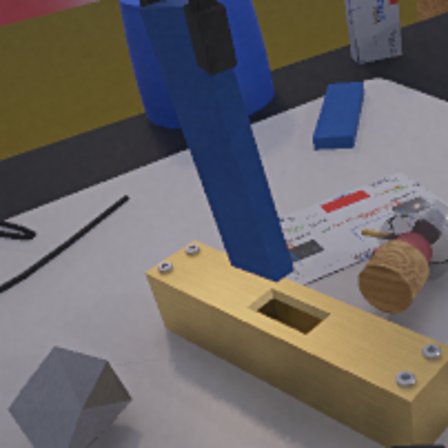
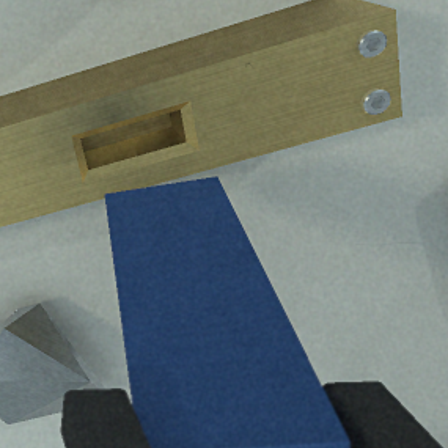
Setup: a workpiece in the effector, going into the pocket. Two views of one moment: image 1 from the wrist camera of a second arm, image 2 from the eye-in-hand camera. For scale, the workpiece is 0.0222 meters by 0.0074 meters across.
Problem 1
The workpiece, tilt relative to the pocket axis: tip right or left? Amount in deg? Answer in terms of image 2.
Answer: right, 7 degrees
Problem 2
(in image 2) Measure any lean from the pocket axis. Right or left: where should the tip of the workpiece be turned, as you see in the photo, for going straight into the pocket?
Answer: left
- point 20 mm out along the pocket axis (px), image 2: [157, 173]
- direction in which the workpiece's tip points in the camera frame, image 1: [0.20, 0.82, 0.53]
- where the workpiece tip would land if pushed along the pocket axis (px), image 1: [274, 320]
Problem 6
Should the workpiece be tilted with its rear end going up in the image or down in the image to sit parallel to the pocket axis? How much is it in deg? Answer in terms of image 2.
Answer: up, 2 degrees
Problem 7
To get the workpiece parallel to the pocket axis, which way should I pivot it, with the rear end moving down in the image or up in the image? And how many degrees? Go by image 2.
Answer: up, 2 degrees
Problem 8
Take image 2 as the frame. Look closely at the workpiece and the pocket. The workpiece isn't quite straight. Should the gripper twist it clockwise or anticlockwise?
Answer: anticlockwise
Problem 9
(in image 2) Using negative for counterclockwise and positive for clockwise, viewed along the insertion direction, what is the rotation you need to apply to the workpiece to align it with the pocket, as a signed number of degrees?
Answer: -4°
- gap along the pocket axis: 20.5 mm
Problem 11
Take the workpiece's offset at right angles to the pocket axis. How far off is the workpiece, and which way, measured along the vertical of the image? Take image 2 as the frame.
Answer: 5.8 mm toward the bottom
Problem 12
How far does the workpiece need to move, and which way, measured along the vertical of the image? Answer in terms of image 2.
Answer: 5.8 mm toward the top
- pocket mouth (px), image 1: [288, 310]
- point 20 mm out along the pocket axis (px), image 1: [276, 260]
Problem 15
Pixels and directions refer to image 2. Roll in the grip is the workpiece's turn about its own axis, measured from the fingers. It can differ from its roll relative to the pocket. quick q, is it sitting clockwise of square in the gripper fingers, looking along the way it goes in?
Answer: no
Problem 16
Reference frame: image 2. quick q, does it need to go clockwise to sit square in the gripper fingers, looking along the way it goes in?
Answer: yes
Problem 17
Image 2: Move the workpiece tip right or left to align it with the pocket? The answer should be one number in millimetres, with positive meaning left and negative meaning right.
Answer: 1.6
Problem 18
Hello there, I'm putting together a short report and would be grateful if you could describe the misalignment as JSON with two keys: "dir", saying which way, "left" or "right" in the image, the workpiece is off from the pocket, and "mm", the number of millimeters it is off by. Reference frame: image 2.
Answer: {"dir": "right", "mm": 1.6}
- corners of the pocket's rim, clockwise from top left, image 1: [254, 306], [271, 293], [322, 315], [305, 329]
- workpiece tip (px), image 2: [161, 200]
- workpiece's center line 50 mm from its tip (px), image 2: [203, 339]
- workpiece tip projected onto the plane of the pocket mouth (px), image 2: [139, 167]
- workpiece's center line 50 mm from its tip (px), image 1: [209, 109]
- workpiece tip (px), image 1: [262, 269]
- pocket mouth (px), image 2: [135, 143]
